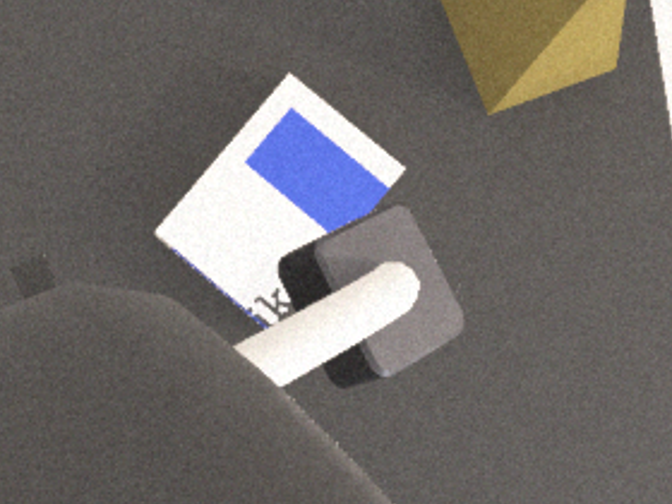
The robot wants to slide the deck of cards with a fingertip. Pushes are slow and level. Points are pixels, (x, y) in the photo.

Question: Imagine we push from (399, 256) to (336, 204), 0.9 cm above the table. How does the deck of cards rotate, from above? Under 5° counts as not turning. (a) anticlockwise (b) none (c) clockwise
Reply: a
